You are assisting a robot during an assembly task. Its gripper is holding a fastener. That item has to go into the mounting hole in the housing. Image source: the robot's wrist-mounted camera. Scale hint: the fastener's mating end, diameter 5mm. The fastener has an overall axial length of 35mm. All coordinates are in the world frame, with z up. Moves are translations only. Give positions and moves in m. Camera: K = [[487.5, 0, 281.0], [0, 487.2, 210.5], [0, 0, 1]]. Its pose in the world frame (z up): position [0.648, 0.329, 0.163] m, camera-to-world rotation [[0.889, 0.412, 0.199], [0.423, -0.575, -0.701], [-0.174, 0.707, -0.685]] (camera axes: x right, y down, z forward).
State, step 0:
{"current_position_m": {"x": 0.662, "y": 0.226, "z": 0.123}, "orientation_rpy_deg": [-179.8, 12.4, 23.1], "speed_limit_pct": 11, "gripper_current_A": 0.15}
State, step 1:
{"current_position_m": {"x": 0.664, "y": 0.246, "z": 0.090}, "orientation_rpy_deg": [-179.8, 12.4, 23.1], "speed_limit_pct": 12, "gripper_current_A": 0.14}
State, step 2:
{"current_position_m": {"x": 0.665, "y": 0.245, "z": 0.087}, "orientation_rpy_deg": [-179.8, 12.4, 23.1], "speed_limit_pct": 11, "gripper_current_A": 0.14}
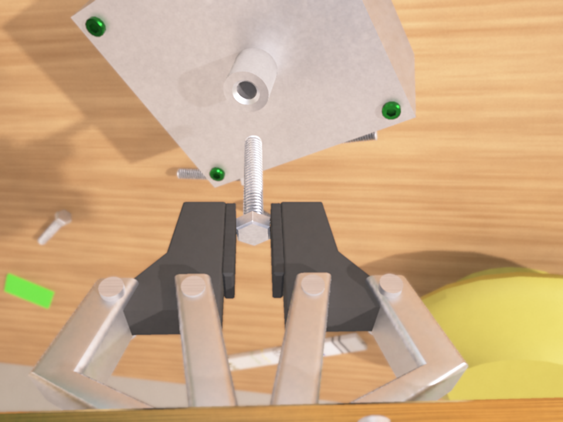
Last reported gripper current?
0.14 A
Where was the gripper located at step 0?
{"x": 0.662, "y": 0.226, "z": 0.123}
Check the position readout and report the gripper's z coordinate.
0.087 m
